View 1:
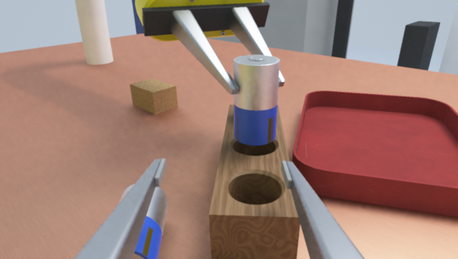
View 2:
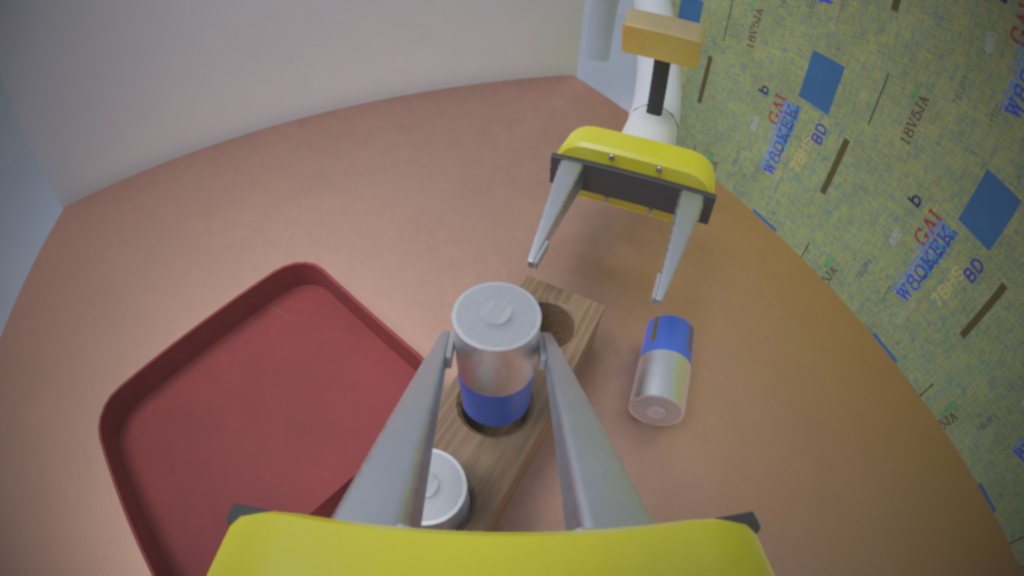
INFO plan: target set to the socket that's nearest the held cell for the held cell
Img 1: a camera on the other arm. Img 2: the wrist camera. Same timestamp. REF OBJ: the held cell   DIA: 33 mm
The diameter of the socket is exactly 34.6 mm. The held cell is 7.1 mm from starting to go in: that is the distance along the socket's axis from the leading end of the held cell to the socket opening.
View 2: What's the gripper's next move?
It's lined up and straight, so guide it straight in.
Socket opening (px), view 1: [254, 143]
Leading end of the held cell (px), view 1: [254, 136]
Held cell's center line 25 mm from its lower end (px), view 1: [255, 106]
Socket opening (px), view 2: [495, 402]
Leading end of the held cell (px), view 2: [495, 395]
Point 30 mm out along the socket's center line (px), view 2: [495, 370]
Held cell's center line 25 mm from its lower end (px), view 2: [495, 367]
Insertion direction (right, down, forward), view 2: [-0.03, 0.67, 0.74]
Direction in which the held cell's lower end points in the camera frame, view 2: [-0.03, 0.68, 0.73]
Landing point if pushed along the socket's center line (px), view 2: [495, 402]
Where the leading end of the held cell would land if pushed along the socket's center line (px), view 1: [254, 144]
